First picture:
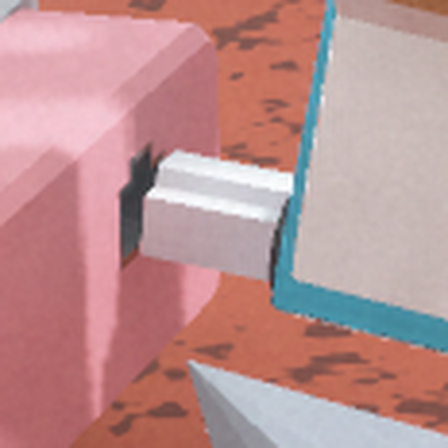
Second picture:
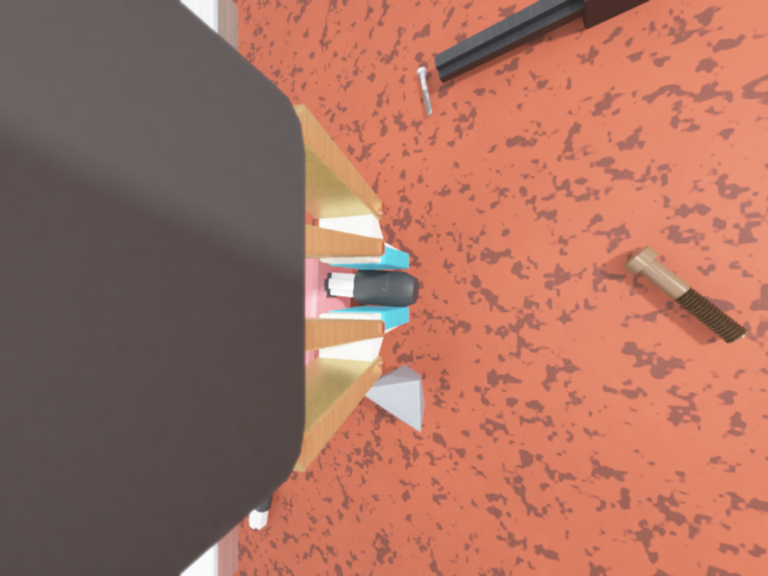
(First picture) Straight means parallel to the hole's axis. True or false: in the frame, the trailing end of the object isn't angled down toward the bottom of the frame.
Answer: False

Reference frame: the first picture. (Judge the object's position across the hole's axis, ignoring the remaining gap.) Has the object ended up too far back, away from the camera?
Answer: Yes

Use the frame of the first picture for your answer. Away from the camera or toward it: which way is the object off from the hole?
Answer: away

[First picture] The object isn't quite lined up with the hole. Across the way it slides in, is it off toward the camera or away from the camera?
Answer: away
